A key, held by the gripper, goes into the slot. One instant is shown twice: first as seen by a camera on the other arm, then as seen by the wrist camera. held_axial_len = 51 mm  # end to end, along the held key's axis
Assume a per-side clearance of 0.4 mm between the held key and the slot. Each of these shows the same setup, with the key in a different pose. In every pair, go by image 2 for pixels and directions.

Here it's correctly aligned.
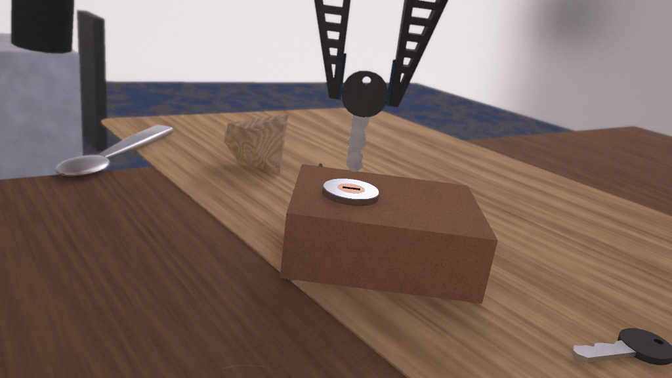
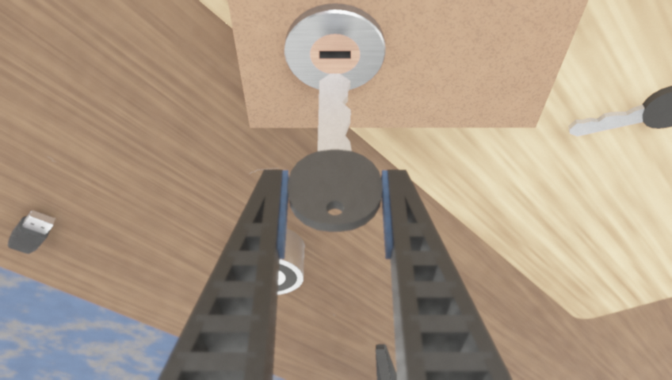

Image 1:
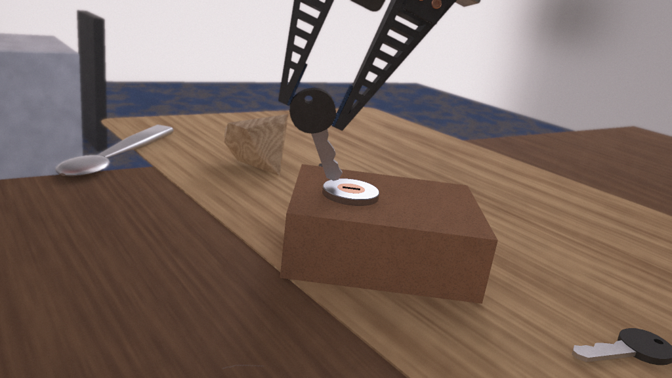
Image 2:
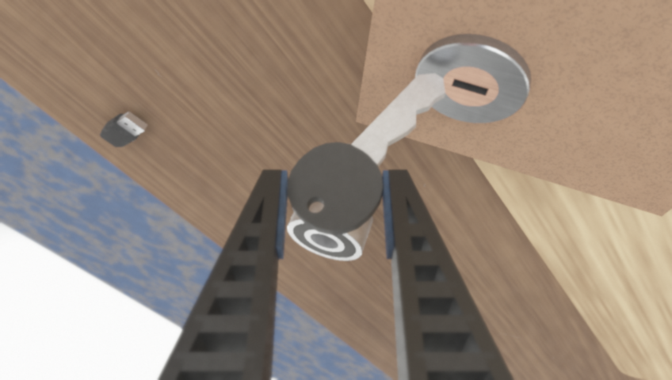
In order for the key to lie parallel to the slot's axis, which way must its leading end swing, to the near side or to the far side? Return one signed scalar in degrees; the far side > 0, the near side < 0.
10
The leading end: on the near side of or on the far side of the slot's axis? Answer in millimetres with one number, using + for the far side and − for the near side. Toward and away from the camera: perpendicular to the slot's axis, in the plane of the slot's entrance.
-3
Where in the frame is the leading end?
(438, 78)
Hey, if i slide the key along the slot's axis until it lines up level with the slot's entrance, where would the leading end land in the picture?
(441, 70)
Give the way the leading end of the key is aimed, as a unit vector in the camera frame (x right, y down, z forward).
[0.67, -0.70, 0.23]

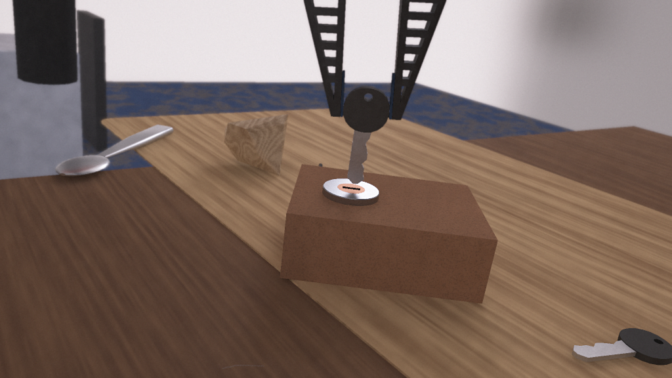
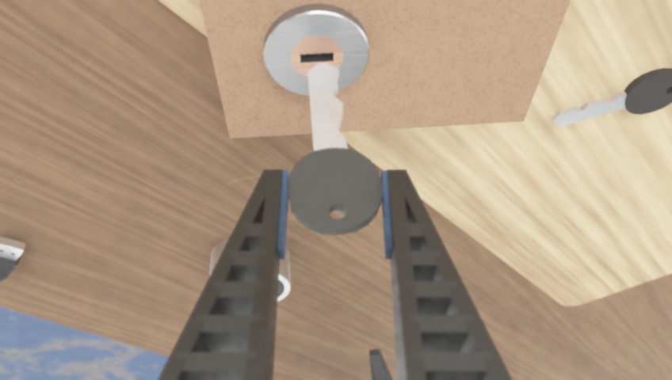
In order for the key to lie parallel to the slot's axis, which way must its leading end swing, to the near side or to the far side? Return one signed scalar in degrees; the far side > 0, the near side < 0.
7
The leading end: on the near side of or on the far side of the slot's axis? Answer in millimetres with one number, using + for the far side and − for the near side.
0
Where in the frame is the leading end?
(322, 66)
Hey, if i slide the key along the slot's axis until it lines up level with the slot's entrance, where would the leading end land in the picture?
(322, 58)
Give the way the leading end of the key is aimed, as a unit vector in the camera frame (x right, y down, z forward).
[-0.08, -0.86, 0.51]
